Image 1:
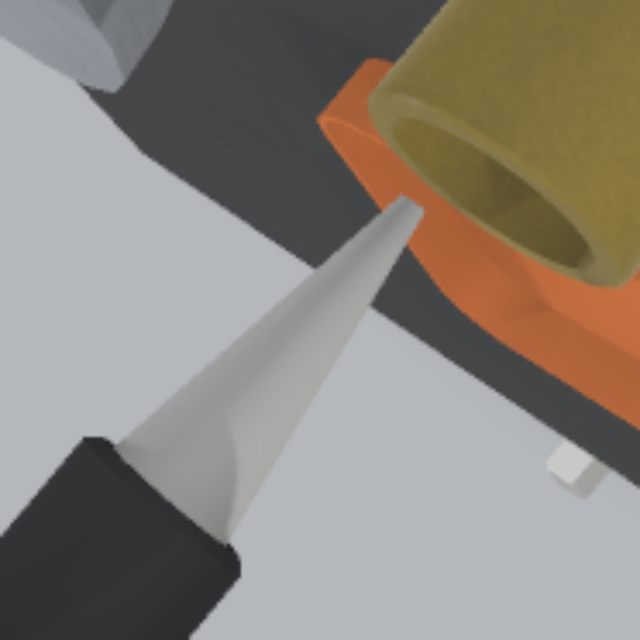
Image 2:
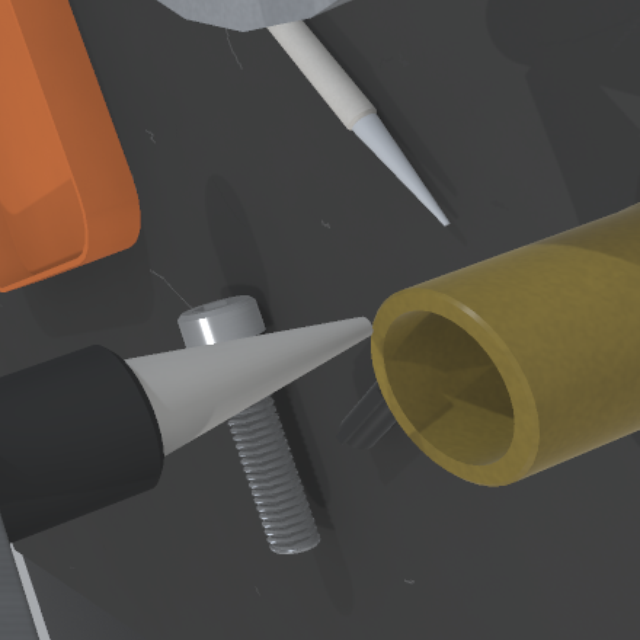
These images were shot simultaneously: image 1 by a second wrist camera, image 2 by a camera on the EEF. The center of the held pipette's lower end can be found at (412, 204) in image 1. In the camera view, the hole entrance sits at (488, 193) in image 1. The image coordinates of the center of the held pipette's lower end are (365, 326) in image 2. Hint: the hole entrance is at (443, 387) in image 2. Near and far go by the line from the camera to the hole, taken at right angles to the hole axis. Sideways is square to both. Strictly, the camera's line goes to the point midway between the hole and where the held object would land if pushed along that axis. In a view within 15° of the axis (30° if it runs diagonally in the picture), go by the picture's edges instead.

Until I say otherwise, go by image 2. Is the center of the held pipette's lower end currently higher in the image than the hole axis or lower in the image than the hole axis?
higher

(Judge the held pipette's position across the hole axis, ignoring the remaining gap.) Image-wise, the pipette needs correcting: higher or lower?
Lower

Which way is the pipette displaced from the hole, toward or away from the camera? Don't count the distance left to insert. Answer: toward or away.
away

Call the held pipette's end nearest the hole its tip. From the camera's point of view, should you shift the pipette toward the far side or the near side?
The near side

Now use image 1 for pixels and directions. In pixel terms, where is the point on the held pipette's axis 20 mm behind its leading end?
(253, 394)

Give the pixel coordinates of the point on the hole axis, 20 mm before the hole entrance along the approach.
(314, 401)

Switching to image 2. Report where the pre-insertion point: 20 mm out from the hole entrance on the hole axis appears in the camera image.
(285, 448)

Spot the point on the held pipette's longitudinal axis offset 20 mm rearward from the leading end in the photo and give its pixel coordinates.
(213, 381)

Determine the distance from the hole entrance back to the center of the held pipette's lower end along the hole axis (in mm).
2.2

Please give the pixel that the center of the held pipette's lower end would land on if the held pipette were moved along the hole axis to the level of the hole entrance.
(381, 320)

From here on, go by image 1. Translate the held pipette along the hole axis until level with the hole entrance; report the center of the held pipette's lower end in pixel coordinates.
(429, 183)

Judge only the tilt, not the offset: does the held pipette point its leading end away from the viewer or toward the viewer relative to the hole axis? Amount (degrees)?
0°
